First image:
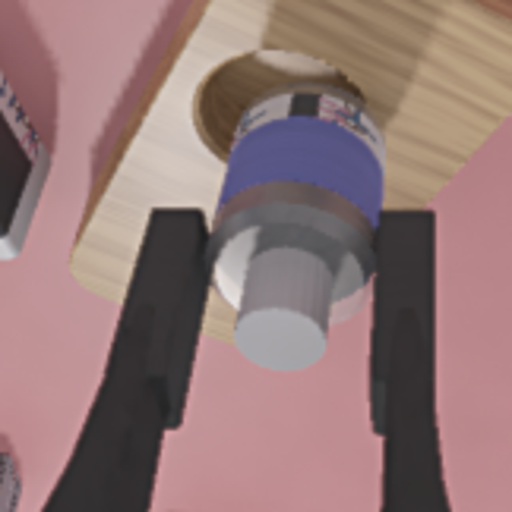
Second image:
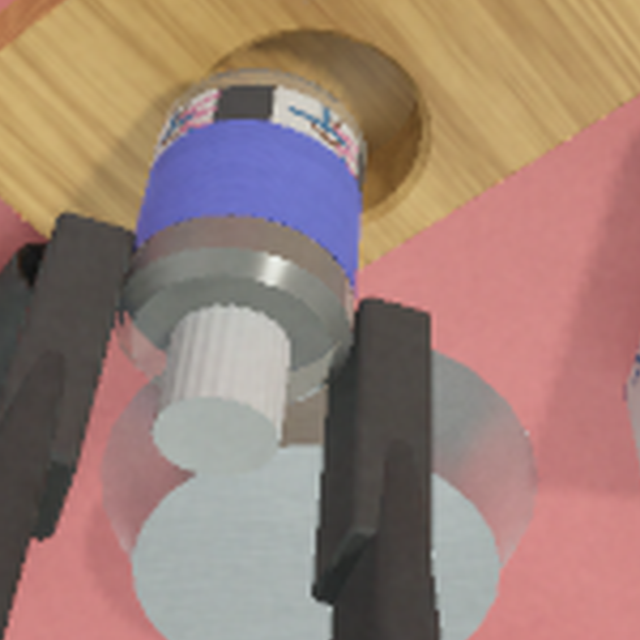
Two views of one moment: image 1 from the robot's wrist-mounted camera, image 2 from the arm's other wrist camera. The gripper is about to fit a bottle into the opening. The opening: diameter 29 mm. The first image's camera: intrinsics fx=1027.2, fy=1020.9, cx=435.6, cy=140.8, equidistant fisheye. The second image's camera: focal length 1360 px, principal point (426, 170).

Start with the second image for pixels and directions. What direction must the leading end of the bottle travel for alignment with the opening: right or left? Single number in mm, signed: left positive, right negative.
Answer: -5.6
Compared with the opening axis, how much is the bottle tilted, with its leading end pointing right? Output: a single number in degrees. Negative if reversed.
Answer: 2
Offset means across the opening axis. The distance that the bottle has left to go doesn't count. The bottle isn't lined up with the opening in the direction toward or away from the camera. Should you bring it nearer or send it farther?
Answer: Farther
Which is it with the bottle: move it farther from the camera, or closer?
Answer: Move it farther from the camera, 1.5 mm.
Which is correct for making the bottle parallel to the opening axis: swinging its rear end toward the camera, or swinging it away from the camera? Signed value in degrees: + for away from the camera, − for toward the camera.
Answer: -7
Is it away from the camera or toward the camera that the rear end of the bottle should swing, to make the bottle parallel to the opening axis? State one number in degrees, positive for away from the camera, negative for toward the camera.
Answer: -7
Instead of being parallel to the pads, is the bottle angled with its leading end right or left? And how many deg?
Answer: 0°
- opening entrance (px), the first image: (280, 120)
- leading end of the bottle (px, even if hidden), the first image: (312, 138)
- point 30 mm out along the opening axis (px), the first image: (259, 252)
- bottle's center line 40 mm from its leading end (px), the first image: (284, 306)
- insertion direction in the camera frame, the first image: [0.00, -0.69, 0.73]
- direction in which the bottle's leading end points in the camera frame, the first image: [0.00, -0.59, 0.81]
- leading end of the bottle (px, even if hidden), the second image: (264, 140)
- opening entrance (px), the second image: (310, 137)
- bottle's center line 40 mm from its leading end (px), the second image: (224, 386)
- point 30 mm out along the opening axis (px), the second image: (299, 281)
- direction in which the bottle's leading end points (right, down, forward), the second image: [0.01, -0.65, 0.76]
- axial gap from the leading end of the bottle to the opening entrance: 4.3 mm
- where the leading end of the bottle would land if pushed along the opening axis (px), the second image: (267, 122)
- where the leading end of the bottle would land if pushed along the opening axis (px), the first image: (314, 121)
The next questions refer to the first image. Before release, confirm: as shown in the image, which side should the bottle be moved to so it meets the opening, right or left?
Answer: Left
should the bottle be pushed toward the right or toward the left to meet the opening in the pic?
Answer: toward the left
